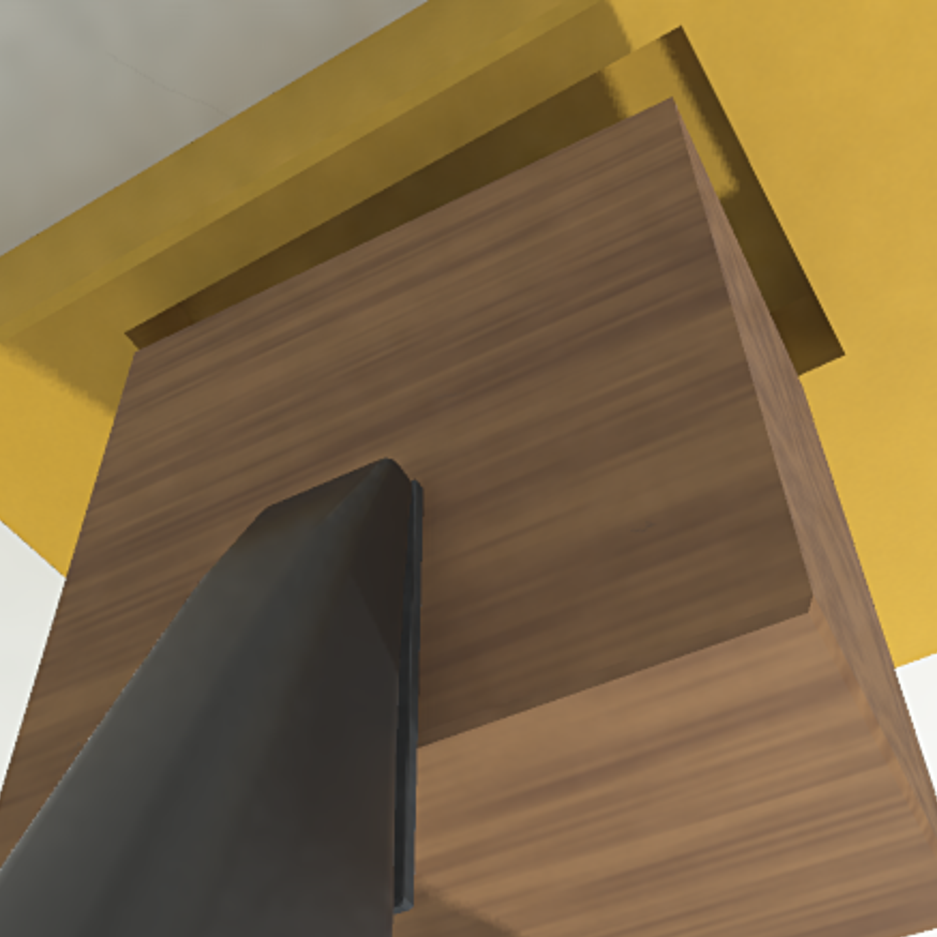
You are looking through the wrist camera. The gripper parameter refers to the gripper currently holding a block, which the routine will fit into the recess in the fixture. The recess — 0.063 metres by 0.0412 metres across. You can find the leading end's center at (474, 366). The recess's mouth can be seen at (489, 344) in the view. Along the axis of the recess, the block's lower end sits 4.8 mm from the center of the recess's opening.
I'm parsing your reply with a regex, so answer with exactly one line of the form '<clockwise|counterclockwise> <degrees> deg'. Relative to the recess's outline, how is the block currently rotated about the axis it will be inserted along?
clockwise 3 deg

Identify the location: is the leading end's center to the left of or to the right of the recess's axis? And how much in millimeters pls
1.6 mm left

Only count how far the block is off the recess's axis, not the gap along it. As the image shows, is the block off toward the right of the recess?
No

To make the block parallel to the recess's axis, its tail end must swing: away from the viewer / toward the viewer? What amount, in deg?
0°
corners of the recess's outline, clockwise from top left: (123, 333), (681, 25), (845, 355), (349, 577)
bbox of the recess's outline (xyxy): [123, 25, 845, 577]
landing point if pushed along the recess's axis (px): (474, 339)
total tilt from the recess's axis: 0°
